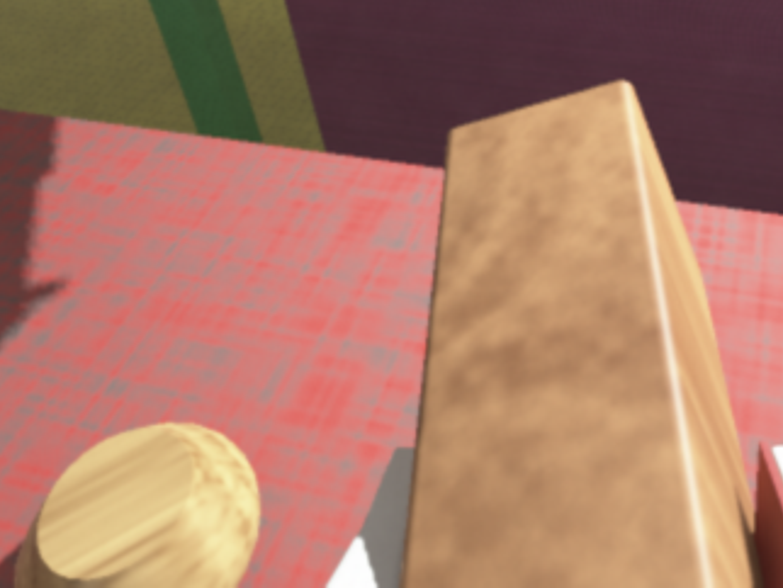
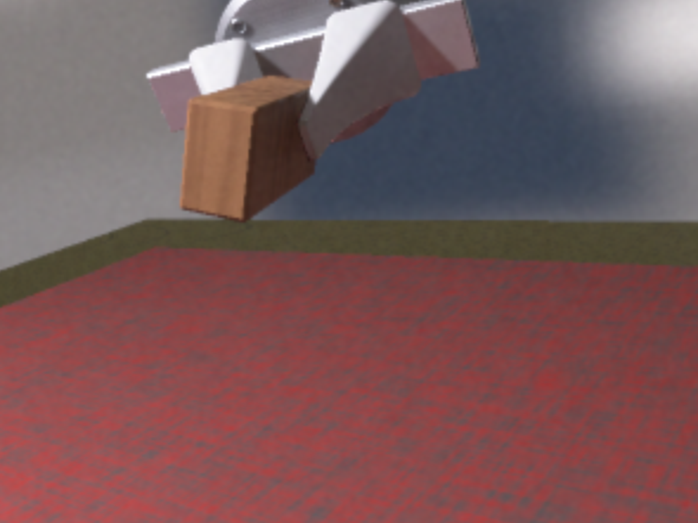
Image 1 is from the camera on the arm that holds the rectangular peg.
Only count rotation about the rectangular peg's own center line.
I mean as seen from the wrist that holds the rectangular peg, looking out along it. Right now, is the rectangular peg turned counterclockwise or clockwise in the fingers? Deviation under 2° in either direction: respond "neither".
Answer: counterclockwise
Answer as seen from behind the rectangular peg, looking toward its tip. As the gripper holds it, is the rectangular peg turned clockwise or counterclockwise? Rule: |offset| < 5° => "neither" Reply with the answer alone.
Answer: counterclockwise
